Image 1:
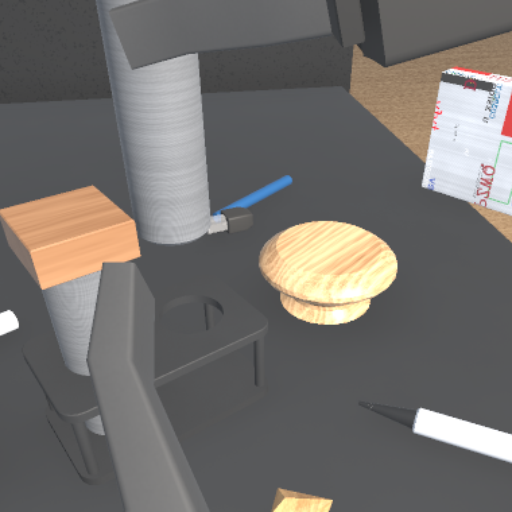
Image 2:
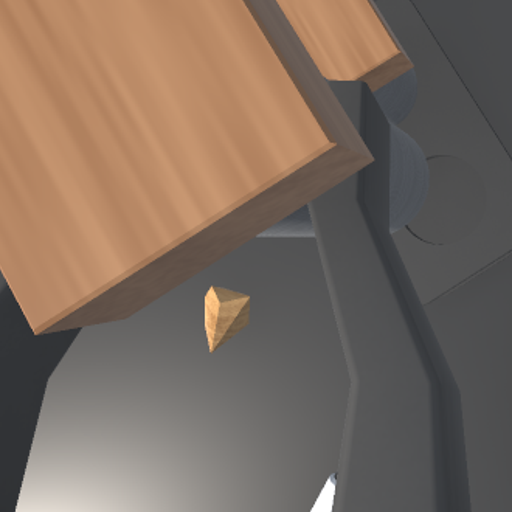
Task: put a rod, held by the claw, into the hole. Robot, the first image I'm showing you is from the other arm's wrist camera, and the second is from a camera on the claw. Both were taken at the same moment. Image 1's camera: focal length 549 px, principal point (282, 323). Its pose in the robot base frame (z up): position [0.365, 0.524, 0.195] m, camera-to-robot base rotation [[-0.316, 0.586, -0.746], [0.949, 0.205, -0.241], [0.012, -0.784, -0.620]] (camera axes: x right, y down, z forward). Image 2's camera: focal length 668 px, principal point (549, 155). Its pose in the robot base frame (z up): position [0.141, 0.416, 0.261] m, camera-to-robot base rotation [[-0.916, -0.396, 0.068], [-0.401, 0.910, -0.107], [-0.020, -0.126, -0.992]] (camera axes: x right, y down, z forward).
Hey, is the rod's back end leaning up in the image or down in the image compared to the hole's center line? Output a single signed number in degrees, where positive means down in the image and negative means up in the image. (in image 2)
0
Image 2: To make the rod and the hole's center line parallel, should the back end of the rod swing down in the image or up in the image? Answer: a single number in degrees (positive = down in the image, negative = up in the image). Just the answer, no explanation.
0
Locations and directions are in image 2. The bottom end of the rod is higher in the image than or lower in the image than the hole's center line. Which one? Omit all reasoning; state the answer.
Higher
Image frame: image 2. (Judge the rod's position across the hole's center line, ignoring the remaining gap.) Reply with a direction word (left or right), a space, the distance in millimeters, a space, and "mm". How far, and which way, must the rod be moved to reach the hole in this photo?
right 8.9 mm
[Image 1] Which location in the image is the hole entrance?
(191, 313)
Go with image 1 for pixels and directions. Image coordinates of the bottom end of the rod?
(174, 229)
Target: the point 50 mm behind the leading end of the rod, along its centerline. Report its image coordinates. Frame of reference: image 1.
(158, 100)
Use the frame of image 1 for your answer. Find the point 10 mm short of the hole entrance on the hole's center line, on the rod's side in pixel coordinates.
(189, 296)
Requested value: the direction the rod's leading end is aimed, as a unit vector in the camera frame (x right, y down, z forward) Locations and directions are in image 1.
[-0.01, 0.79, 0.62]
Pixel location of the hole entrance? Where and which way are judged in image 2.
(441, 199)
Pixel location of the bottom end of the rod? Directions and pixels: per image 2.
(374, 180)
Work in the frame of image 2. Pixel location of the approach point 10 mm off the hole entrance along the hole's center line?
(436, 197)
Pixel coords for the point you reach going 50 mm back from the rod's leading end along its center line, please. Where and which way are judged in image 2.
(300, 157)
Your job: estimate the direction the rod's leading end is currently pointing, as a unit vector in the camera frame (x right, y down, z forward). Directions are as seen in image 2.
[0.02, 0.13, 0.99]
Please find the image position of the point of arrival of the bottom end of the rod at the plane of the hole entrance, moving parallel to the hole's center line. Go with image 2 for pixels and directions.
(415, 193)
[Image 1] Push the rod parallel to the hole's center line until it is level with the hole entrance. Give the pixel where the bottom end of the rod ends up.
(186, 325)
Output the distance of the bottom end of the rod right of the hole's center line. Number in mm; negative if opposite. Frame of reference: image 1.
-3.0
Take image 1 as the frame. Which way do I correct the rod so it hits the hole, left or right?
right
